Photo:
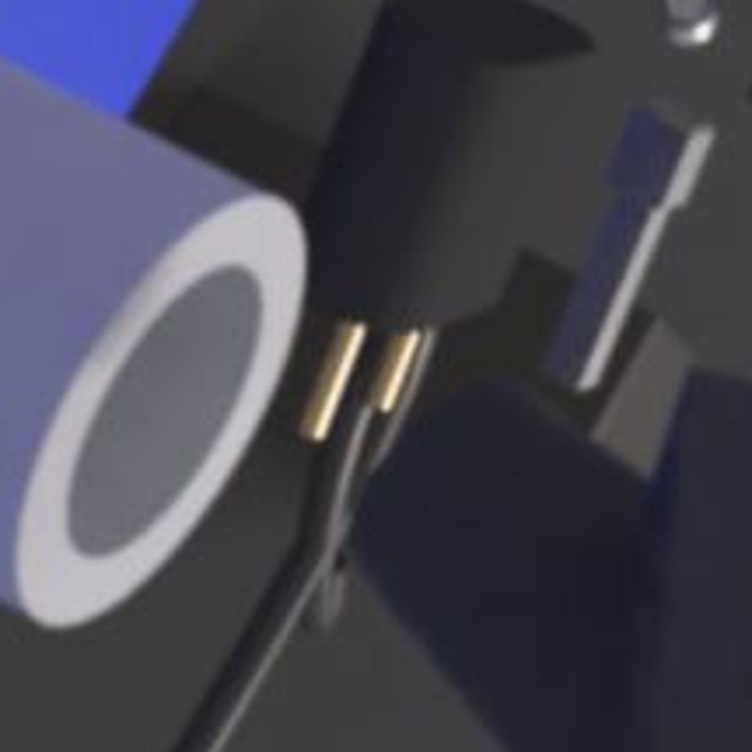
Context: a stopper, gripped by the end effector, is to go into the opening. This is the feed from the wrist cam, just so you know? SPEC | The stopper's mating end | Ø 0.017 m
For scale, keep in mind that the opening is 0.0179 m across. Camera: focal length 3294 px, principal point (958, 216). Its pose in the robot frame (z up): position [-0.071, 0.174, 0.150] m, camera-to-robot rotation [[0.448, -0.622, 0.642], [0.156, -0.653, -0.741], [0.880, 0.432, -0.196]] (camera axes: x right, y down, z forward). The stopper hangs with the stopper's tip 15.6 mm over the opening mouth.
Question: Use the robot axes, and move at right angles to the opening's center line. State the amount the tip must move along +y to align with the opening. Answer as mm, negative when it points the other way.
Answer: -2
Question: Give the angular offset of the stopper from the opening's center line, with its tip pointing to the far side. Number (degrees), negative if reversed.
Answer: 13
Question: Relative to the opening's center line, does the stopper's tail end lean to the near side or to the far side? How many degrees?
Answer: 13 degrees to the near side
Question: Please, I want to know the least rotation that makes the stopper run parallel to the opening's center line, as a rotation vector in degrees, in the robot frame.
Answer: [4, 18, 0]
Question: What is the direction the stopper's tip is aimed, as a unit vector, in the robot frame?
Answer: [0.32, -0.07, -0.95]
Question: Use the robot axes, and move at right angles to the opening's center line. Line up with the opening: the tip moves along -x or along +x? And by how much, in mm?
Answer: 3 mm -x
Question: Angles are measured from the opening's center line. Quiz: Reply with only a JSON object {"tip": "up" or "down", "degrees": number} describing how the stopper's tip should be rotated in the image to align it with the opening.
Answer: {"tip": "down", "degrees": 14}
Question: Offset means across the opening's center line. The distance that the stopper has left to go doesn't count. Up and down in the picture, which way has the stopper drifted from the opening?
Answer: Up
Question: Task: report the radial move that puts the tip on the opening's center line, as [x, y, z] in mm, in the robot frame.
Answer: [-3.1, -1.9, 0.0]
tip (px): (443, 480)
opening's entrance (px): (167, 411)
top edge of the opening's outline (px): (248, 268)
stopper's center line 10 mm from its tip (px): (564, 594)
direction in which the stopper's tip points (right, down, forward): [-0.70, -0.56, 0.44]
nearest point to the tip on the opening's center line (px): (410, 540)
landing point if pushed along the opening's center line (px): (201, 352)
